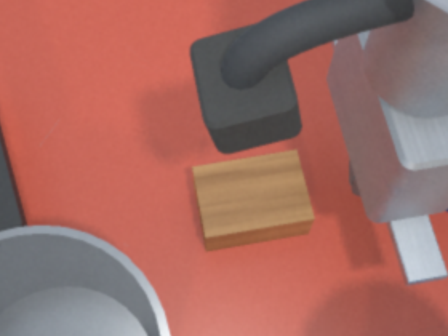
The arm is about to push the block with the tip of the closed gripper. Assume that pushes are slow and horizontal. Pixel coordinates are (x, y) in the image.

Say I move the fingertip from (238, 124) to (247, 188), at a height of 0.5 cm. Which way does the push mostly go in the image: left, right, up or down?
down

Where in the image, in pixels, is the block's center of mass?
(251, 200)

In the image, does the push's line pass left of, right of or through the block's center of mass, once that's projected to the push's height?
Through it

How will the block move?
It slides along with almost no turn.
